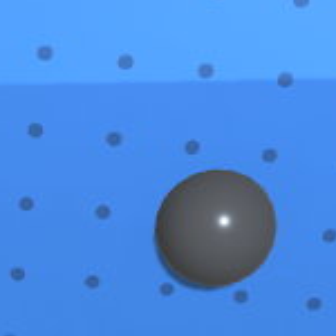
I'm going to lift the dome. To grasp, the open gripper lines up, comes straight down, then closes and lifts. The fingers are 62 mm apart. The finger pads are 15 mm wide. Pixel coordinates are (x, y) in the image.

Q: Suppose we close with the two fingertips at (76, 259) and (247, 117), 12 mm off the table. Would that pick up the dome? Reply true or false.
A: false
